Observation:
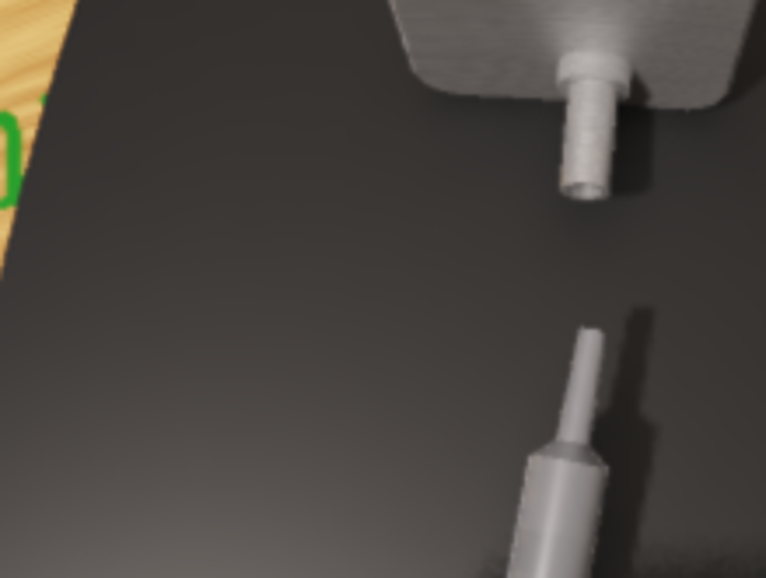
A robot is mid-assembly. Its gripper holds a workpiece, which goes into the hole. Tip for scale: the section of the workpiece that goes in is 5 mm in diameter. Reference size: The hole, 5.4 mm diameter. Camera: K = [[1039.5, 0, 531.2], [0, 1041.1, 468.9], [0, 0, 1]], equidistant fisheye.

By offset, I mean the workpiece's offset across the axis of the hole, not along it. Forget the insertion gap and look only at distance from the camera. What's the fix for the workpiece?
Move it away from the camera.
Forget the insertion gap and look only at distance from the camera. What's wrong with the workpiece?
Too close to the camera.
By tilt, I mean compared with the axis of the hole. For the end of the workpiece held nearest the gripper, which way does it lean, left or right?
left
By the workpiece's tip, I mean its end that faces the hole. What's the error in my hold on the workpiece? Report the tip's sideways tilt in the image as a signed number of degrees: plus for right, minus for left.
5°
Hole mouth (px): (584, 191)
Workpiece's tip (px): (592, 331)
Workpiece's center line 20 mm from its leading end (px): (569, 463)
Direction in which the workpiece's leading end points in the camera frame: [0.18, -0.98, 0.03]
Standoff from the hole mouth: 23.2 mm
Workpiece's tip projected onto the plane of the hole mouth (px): (604, 186)
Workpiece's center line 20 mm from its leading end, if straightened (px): (581, 465)
